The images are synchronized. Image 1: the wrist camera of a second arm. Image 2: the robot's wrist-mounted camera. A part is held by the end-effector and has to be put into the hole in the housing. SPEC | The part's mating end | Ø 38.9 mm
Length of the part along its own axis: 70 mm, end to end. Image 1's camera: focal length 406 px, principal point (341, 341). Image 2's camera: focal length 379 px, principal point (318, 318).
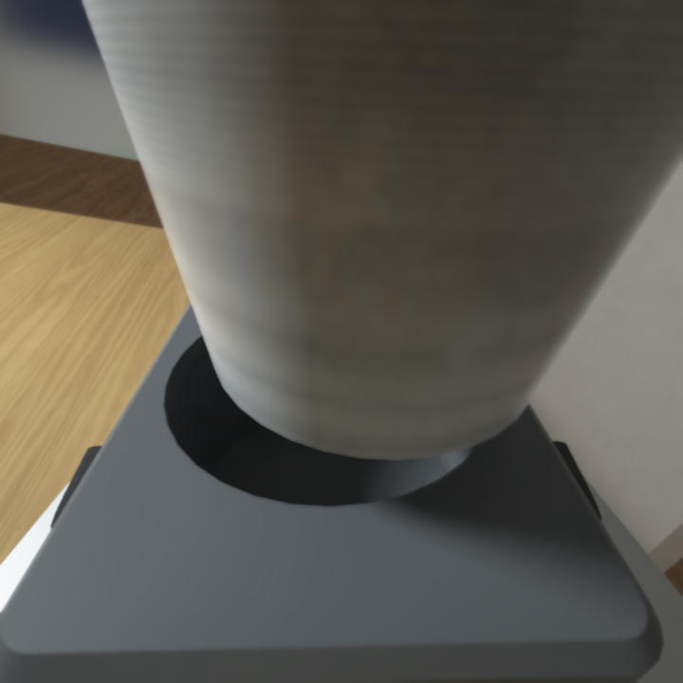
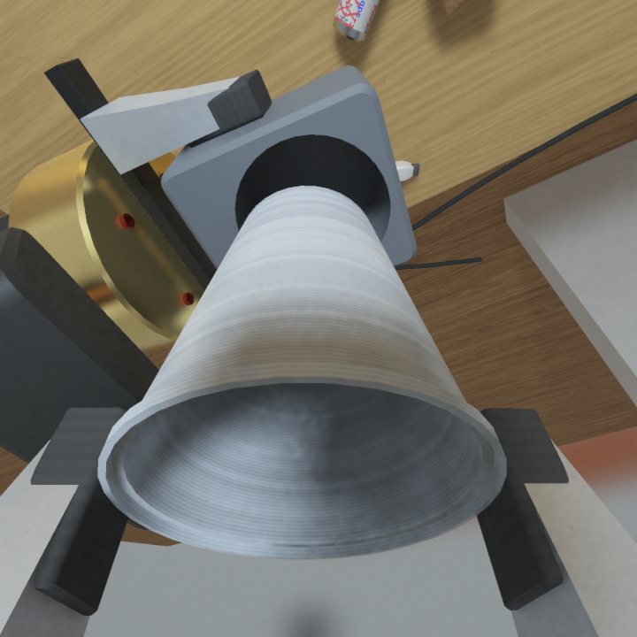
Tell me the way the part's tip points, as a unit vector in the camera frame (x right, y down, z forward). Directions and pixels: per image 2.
[-0.01, -0.67, 0.74]

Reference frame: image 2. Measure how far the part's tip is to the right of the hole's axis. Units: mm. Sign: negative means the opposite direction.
-2.1

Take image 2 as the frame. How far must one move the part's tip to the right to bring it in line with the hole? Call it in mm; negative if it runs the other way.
2.1

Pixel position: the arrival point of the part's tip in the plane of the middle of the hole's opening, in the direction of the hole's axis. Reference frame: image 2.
(307, 237)

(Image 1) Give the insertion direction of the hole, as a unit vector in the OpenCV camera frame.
[-0.01, 0.84, 0.55]

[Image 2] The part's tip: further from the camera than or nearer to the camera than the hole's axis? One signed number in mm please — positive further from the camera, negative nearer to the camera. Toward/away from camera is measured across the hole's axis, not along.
6.4

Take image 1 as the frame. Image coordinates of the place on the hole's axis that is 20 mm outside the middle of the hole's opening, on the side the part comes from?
(330, 233)

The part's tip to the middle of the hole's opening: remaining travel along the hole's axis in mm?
8.3 mm

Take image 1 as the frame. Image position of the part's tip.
(372, 334)

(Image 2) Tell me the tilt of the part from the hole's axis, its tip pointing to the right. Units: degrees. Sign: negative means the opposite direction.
1

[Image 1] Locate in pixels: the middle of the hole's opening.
(330, 367)

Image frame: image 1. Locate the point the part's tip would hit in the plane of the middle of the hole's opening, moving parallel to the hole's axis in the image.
(369, 385)

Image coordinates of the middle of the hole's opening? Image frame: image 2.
(313, 217)

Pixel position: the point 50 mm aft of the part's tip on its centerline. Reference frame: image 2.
(306, 392)

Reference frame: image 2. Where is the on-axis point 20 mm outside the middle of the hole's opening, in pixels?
(315, 252)

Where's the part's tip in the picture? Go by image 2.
(307, 251)

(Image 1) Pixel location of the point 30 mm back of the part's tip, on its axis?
(401, 39)

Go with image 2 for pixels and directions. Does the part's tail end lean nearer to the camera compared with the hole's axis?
no

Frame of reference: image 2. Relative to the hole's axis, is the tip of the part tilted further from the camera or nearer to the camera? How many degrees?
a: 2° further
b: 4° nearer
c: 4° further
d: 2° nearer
d
